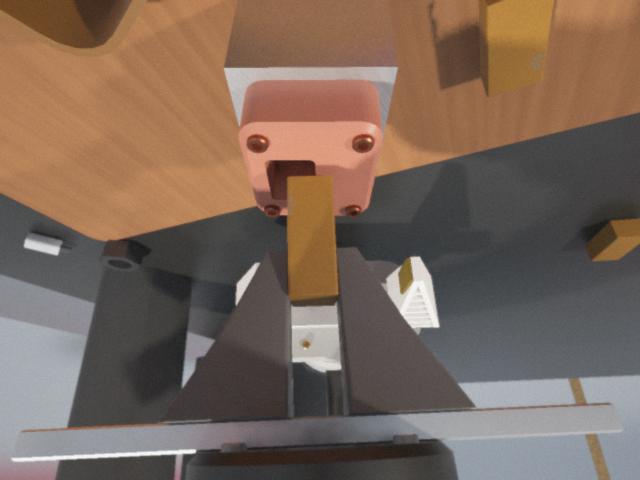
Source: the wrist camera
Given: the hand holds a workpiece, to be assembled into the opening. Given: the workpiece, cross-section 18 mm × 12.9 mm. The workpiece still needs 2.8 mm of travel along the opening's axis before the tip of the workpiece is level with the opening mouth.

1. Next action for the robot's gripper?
Tilt the workpiece's back end 3° left and 8° toward the camera, pivoting on its tip. Shift the workpiece 6 mm left. Then guide it straight in.
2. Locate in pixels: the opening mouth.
(292, 181)
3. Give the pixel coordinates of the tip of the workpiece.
(310, 190)
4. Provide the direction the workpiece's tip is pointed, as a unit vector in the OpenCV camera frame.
[-0.03, -0.94, 0.33]
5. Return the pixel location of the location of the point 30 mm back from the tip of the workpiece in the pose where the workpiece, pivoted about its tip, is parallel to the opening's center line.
(308, 280)
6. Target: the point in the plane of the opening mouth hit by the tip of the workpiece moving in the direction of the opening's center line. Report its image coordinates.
(310, 183)
